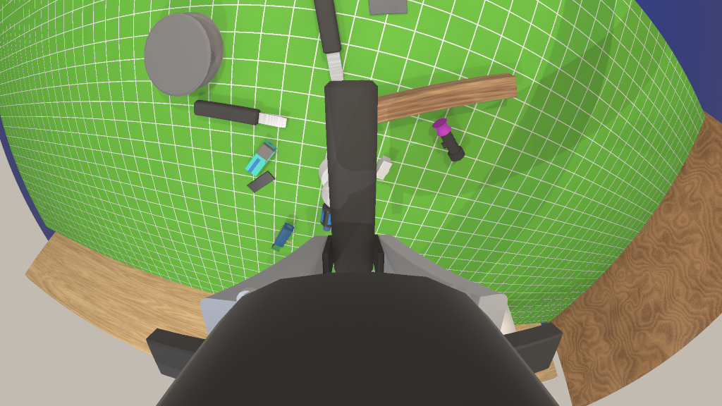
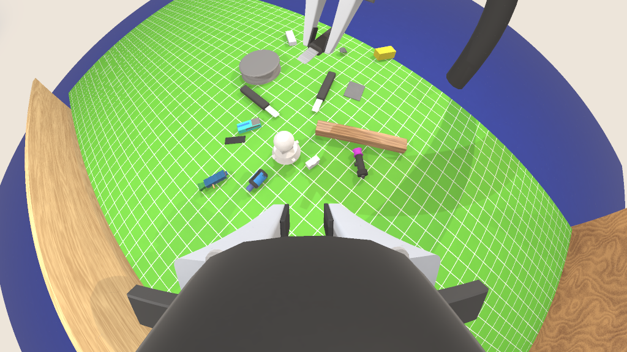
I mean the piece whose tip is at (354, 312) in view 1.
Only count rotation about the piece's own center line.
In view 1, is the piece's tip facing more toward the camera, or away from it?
away
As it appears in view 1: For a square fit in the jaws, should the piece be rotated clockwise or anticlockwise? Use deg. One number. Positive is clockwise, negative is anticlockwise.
14
